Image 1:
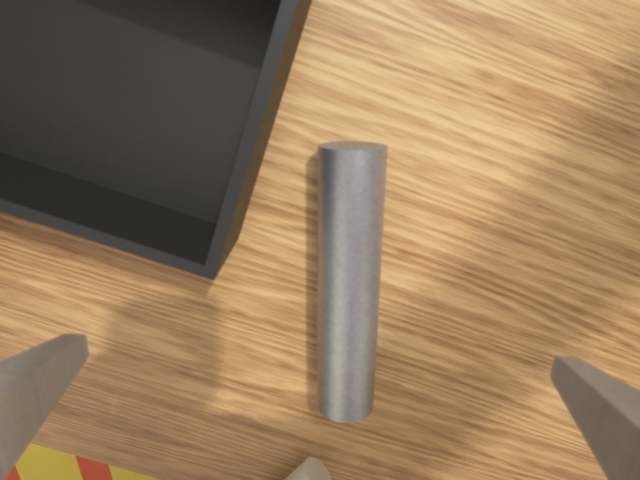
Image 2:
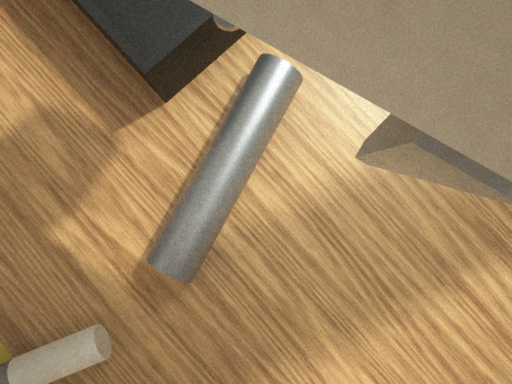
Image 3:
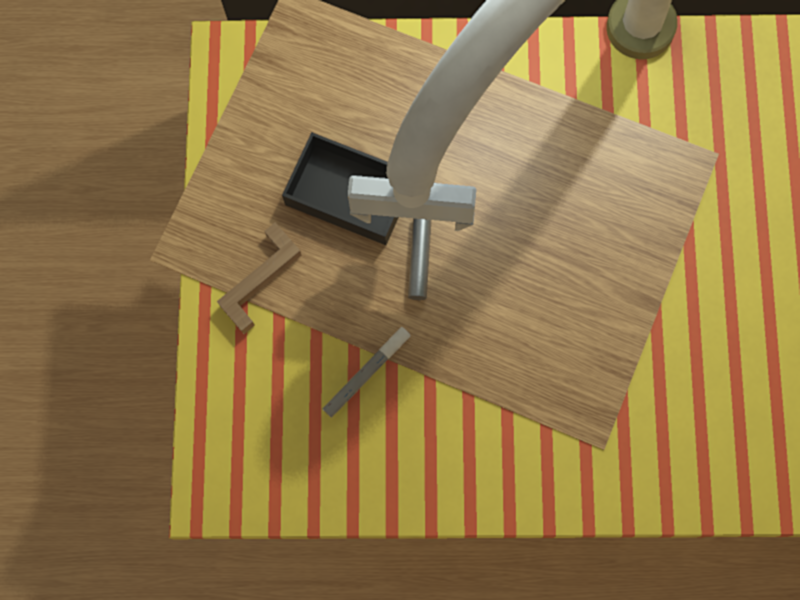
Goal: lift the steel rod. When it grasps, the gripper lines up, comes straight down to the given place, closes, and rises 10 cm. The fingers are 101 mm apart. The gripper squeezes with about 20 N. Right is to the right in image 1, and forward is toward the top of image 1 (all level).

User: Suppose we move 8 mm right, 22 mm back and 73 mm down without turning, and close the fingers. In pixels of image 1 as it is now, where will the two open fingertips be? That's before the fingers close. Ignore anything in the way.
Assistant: (213, 290) and (476, 301)

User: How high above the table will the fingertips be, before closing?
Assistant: 11 mm

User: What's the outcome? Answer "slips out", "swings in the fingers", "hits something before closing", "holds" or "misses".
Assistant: holds

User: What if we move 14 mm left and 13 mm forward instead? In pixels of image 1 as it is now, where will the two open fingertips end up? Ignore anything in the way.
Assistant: (11, 292) and (494, 313)

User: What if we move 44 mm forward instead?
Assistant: (46, 138) and (593, 160)
